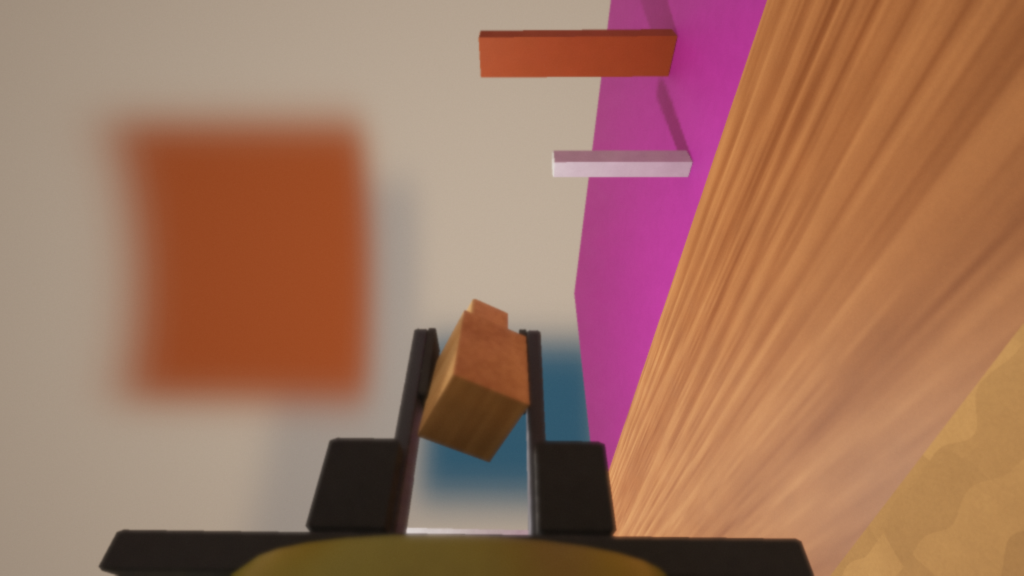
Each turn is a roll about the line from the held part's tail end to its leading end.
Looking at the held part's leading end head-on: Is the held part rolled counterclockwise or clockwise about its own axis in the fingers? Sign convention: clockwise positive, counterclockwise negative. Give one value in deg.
-26.3
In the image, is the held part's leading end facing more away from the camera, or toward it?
away
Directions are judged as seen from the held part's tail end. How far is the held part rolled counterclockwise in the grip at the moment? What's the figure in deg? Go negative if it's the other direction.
-26.3
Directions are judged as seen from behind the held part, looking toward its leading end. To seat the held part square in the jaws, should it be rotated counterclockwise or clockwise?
counterclockwise
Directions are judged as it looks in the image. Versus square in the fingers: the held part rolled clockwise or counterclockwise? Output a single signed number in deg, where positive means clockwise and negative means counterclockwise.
+26.3
